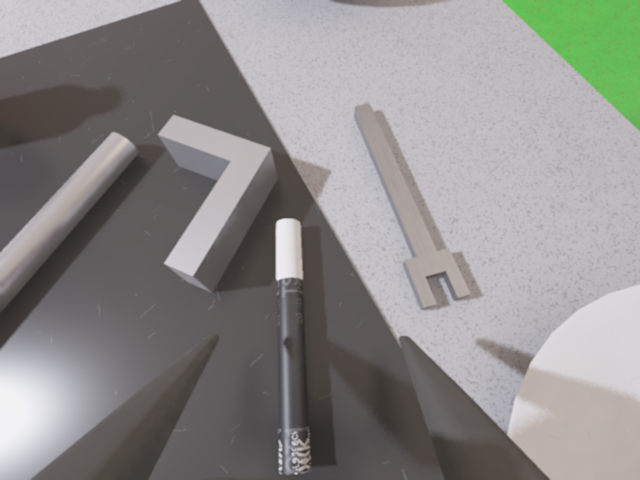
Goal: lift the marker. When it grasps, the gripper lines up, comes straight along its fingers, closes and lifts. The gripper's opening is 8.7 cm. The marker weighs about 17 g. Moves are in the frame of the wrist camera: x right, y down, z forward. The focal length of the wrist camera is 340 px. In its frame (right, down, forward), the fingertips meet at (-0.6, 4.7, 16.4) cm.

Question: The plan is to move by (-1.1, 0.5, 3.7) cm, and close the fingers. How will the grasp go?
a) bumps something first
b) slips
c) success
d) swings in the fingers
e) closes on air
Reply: c

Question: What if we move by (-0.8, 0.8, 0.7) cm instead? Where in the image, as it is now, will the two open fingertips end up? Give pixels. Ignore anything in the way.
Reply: (207, 350) and (380, 351)

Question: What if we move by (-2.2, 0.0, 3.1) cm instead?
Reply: (196, 322) and (347, 322)

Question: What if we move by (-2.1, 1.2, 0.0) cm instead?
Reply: (175, 362) and (354, 363)

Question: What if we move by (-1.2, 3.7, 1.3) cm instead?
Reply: (202, 401) and (369, 403)
